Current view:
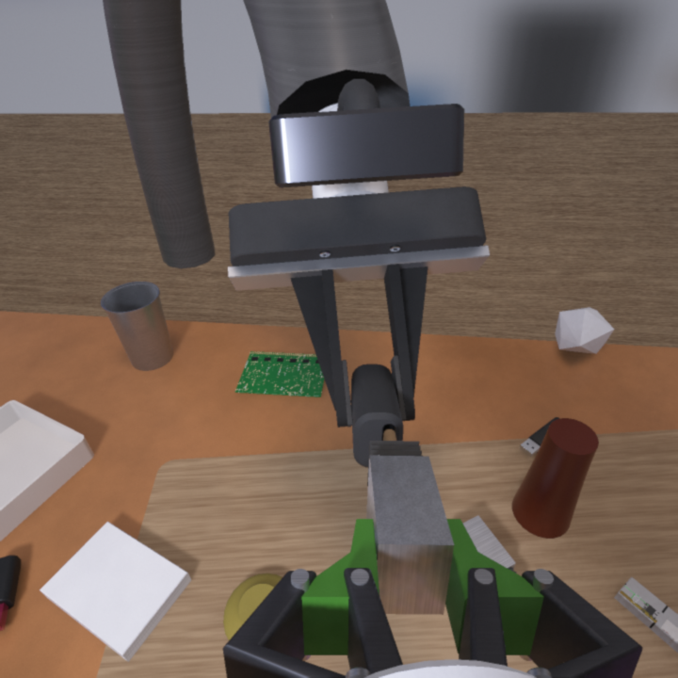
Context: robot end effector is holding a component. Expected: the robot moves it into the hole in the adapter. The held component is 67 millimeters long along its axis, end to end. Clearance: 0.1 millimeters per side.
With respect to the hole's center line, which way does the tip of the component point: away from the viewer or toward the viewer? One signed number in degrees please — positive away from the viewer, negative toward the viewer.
0
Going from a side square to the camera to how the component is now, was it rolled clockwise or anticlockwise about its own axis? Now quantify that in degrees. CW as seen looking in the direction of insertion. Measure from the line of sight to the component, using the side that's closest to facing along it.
Clockwise, 11°
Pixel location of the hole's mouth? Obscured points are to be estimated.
(388, 436)
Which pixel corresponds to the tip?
(388, 440)
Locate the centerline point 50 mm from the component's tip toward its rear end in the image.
(404, 534)
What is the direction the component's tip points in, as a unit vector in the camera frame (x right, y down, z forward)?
[0.00, -0.40, 0.92]
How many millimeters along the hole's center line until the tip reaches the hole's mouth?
2.8 mm
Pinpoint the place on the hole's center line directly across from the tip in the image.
(389, 440)
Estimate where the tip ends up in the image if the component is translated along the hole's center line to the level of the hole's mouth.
(388, 436)
